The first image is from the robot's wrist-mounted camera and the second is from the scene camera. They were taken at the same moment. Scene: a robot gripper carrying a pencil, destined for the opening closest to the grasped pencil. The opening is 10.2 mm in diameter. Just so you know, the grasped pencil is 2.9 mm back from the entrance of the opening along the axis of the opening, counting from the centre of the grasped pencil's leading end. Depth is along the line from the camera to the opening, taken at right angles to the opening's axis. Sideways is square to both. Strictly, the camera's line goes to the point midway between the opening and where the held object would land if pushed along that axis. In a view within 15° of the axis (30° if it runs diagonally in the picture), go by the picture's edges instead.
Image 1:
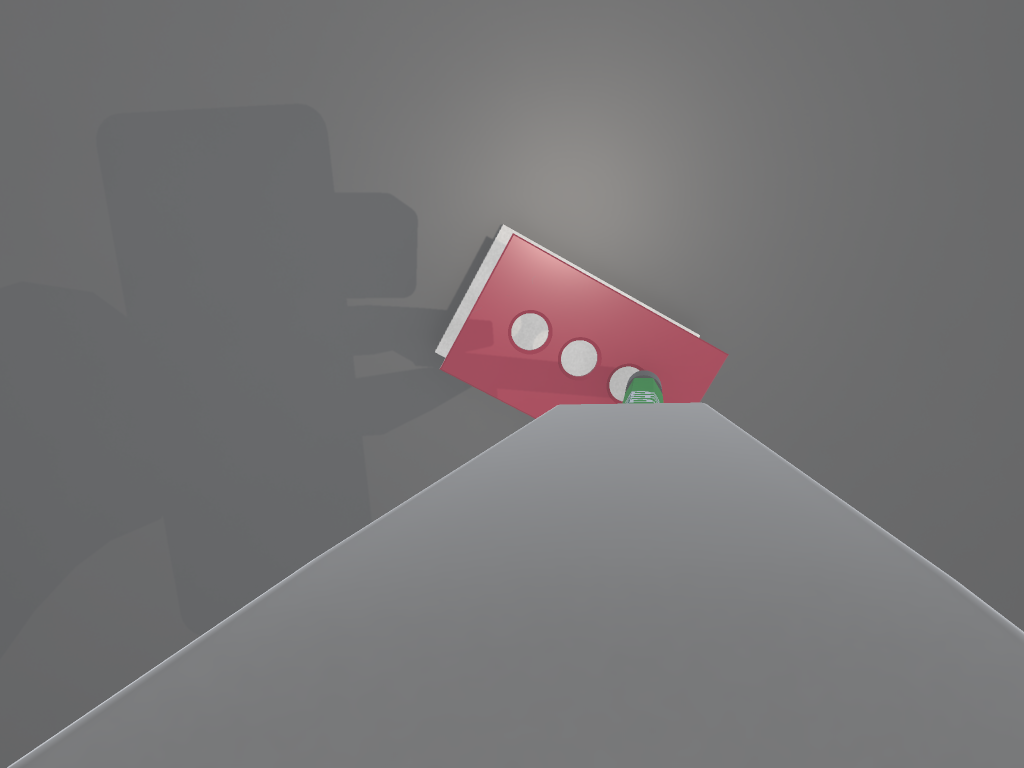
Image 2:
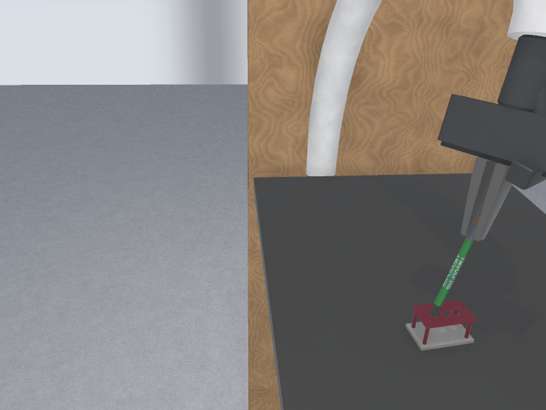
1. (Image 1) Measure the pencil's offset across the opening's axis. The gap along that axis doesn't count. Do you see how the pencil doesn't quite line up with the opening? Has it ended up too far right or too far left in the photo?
It's ended up too far right.
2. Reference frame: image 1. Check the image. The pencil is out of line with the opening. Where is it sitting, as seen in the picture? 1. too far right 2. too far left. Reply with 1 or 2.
1
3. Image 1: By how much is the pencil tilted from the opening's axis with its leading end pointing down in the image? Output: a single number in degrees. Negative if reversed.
6
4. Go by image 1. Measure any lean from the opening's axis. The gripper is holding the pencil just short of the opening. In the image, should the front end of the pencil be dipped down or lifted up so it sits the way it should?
up
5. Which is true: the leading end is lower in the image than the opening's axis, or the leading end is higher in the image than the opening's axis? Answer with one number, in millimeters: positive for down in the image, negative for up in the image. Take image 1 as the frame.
0
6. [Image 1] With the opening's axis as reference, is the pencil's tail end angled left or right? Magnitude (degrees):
left, 15 deg
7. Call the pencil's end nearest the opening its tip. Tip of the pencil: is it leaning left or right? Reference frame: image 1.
Right.
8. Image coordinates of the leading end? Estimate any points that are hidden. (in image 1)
(644, 386)
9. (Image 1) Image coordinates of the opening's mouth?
(628, 385)
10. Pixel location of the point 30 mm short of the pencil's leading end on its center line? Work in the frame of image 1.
(643, 402)
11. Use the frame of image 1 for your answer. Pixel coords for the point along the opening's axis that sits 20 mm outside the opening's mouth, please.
(646, 402)
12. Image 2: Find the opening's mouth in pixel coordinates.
(434, 314)
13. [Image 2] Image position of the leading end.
(432, 313)
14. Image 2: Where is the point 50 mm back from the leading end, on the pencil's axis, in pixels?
(449, 280)
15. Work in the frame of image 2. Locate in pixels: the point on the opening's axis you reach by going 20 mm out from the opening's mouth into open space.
(436, 301)
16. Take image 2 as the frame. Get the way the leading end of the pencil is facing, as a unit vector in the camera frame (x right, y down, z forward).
[-0.28, 0.89, 0.37]
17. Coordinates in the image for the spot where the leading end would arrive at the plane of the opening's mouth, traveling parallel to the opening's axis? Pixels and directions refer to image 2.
(432, 315)
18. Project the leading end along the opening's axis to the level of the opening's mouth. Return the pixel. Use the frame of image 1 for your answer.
(641, 384)
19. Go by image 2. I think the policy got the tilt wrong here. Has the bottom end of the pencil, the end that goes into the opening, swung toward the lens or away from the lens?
toward
